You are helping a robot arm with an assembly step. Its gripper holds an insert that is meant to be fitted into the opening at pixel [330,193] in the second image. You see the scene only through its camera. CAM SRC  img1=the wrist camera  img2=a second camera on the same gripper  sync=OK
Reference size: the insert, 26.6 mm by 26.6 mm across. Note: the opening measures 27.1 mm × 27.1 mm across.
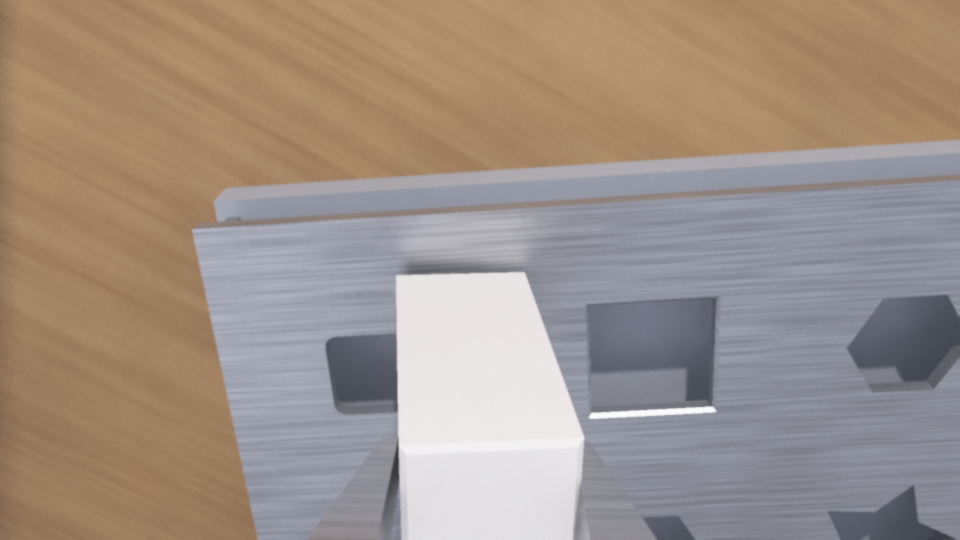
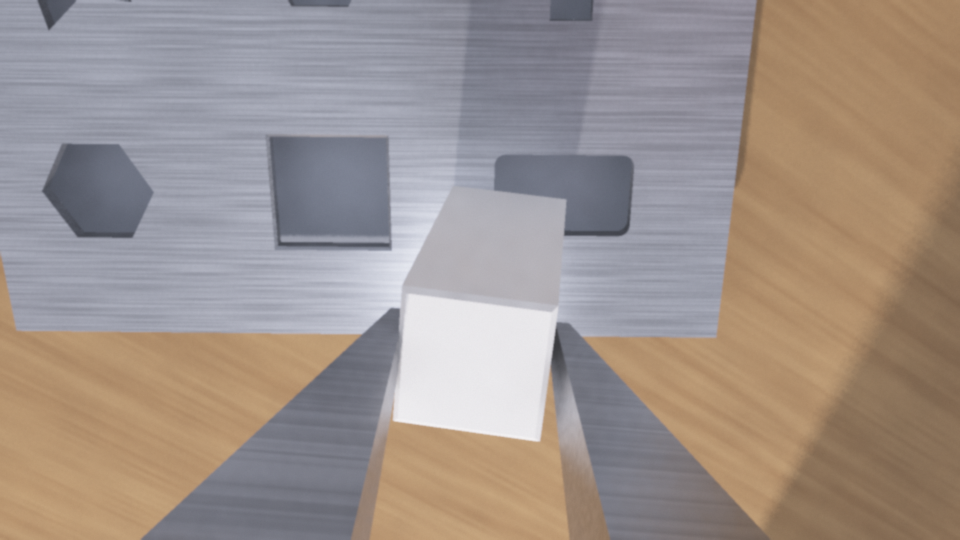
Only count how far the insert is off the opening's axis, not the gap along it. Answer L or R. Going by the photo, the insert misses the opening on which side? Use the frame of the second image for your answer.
R
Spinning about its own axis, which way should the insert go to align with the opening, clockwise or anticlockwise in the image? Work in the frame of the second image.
It should go anticlockwise.
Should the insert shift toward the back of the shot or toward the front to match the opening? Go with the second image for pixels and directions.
Toward the front
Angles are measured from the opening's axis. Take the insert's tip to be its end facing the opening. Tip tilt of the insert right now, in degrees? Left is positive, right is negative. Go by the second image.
-6°
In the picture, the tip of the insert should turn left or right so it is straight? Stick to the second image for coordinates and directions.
left
